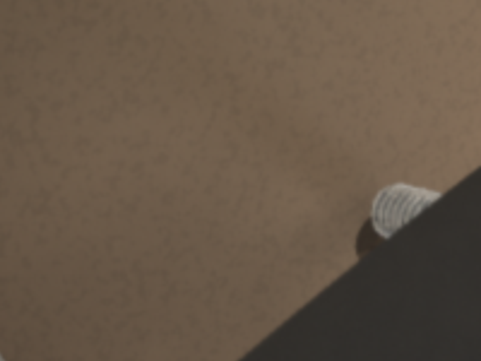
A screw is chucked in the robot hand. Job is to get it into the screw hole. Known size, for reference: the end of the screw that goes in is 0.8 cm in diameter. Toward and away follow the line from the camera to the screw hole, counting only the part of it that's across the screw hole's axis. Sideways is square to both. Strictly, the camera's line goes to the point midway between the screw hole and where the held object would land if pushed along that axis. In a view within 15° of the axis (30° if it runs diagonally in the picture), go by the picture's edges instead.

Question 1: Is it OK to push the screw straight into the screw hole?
Not yet. Swing the screw's tail end 7.1° toward the bottom of the picture and 8.9° to the far side, pivoting on its tip. Move the screw 5 mm toward the bottom of the picture and 4 mm to the far side. Then push it straight in.
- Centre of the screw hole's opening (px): (380, 239)
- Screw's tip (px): (392, 210)
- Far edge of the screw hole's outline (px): (399, 250)
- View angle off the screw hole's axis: 42.4°
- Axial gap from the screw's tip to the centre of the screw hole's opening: 4 mm
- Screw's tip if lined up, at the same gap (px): (394, 248)
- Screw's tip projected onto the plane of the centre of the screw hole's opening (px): (377, 201)
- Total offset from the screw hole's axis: 6 mm
